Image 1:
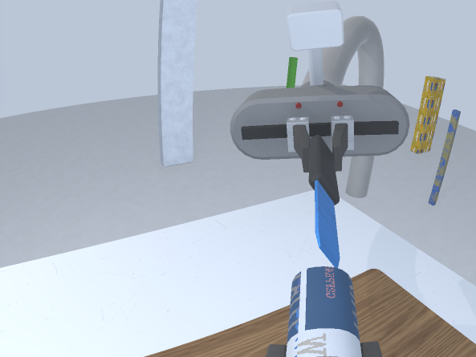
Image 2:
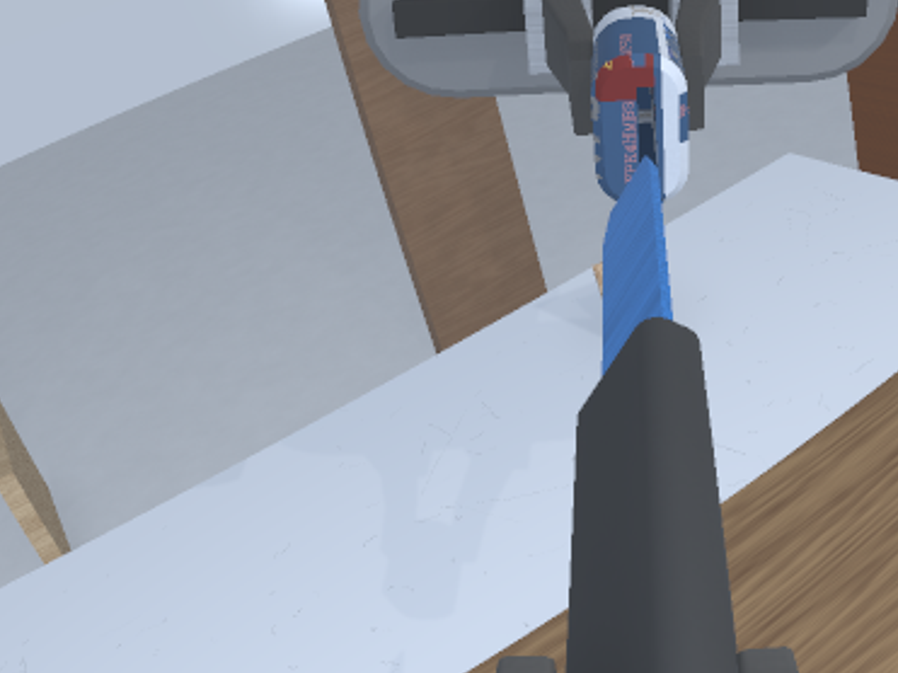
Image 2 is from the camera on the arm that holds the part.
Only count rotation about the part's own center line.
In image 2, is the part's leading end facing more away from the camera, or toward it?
Away
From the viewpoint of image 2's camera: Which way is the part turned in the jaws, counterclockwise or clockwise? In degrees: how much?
Clockwise, 30.9°
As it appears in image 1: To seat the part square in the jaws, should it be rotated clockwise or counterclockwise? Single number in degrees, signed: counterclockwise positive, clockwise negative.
-30.9
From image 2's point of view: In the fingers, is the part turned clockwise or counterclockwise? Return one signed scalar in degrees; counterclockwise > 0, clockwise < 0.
-30.9
